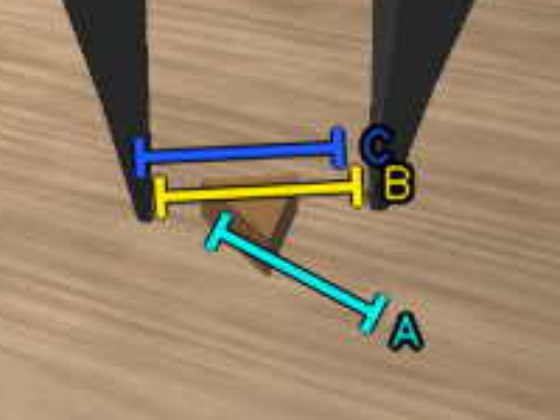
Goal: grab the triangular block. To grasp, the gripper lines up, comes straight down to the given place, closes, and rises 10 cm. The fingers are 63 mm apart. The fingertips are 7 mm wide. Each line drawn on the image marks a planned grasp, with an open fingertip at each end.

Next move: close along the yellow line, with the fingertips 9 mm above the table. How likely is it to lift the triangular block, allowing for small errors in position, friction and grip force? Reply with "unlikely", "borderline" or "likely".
likely
